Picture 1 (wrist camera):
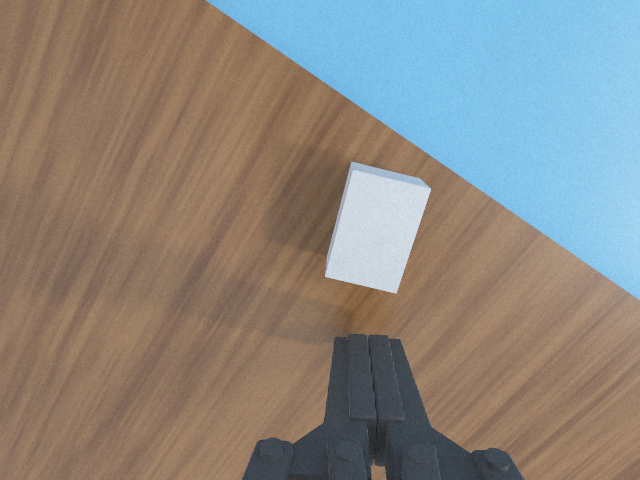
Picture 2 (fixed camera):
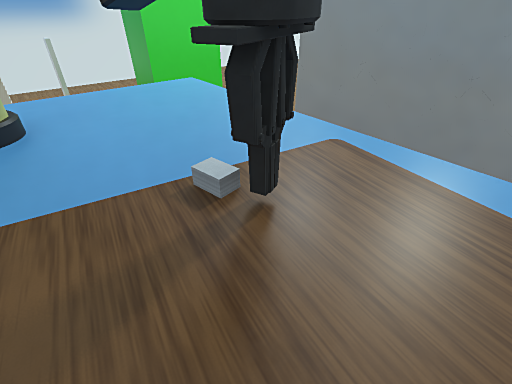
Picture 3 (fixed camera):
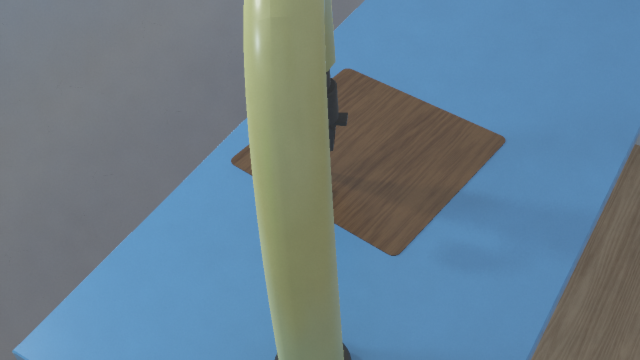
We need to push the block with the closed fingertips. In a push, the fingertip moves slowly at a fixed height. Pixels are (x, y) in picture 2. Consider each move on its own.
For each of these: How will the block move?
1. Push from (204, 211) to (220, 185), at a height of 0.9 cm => It slides, and turns counterclockwise by about 30° (seen from above).
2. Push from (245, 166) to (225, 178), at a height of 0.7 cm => It slides, and turns clockwise by about 40° (seen from above).
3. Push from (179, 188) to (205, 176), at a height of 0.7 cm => It slides, and turns clockwise by about 40° (seen from above).
